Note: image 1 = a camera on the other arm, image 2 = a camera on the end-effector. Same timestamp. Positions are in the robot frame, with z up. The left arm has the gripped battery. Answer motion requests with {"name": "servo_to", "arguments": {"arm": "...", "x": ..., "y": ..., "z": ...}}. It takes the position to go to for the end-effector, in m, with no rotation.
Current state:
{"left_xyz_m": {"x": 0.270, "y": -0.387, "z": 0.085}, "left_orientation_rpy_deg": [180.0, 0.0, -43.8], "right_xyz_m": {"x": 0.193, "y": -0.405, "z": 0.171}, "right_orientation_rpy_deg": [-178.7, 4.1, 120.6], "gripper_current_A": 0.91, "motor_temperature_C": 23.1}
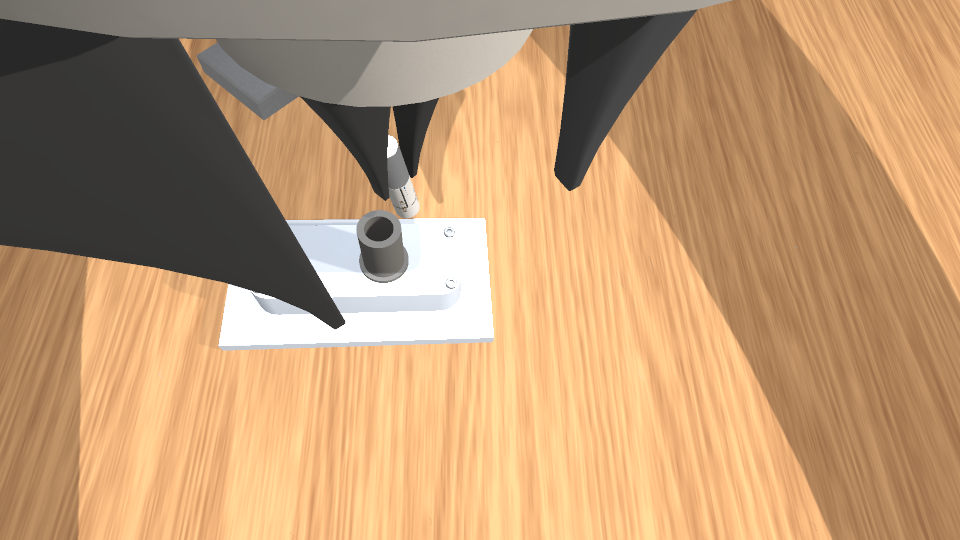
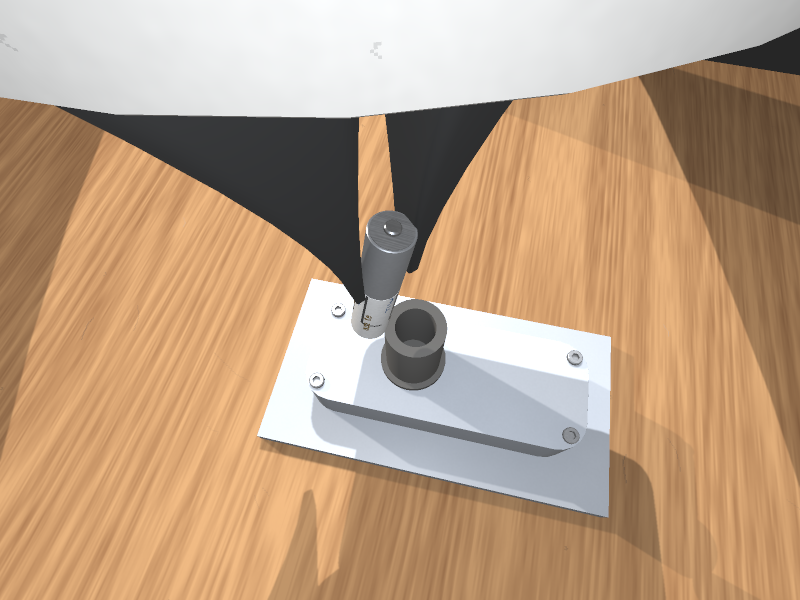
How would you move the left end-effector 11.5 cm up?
{"name": "servo_to", "arguments": {"arm": "left", "x": 0.270, "y": -0.387, "z": 0.200}}
